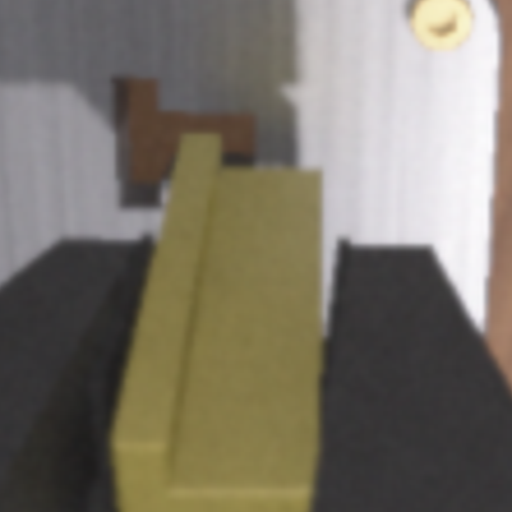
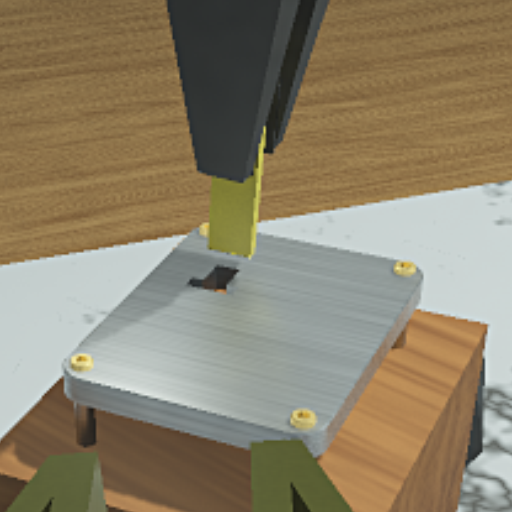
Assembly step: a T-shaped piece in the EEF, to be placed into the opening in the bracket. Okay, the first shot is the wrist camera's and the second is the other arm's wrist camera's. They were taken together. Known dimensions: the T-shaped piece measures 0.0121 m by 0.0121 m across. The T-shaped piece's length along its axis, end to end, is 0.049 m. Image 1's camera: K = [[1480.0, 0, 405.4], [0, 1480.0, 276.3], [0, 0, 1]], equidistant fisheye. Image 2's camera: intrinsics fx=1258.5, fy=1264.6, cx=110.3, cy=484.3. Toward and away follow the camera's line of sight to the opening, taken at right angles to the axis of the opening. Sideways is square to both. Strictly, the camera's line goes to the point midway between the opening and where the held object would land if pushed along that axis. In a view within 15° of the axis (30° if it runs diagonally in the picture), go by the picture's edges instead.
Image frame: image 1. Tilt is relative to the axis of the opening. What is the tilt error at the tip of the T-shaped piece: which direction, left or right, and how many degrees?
Left, 4°
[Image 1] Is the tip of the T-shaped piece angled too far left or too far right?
Too far left
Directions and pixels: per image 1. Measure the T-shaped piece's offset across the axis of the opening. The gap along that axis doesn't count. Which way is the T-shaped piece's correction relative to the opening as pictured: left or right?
Left
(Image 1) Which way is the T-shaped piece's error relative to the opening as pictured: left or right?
Right
